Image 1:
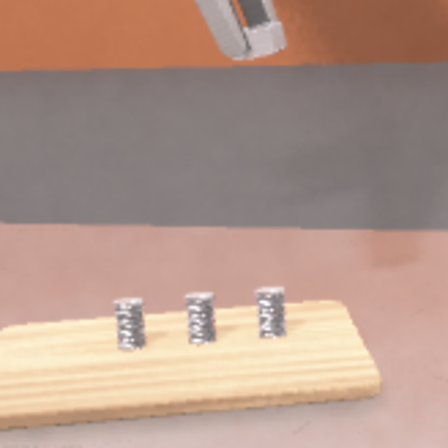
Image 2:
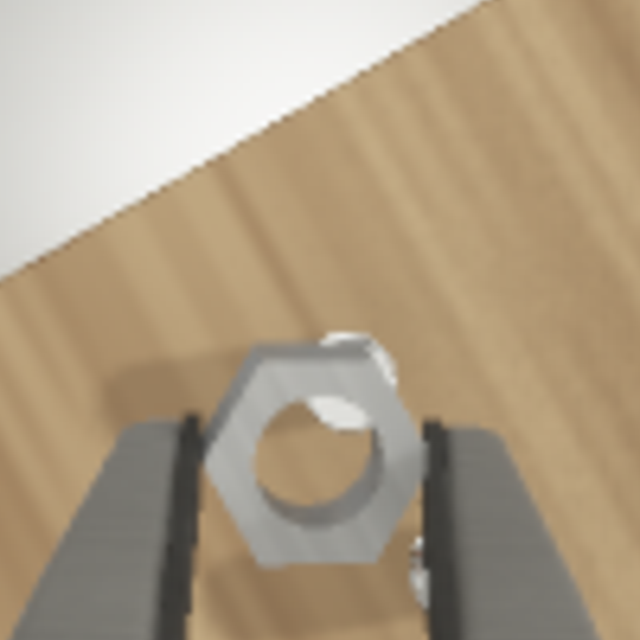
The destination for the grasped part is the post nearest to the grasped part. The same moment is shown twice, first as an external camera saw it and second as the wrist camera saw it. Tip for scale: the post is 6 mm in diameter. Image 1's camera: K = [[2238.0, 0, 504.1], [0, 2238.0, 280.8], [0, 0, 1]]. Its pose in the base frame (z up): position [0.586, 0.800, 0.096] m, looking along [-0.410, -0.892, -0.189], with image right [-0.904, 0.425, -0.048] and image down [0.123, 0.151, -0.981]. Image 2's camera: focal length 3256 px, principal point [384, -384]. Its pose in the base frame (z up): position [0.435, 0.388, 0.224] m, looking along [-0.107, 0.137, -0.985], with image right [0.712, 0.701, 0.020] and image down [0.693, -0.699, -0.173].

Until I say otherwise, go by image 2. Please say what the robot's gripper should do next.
Swing the grasped part's tail end 6 degrees left and 7 degrees toward the top of the picture, pivoting on its leading end. Move the grasped part 2.5 mm right. Then guide it straight on.
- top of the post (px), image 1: [269, 289]
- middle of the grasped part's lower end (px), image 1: [259, 53]
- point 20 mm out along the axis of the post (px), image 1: [262, 190]
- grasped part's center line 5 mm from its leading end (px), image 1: [253, 29]
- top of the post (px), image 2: [350, 385]
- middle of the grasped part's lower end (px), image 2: [308, 440]
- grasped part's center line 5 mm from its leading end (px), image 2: [318, 461]
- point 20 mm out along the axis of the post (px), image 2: [353, 406]
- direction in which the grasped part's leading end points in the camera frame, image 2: [-0.12, 0.05, 0.99]
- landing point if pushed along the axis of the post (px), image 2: [310, 384]
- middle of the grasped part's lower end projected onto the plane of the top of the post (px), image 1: [275, 286]
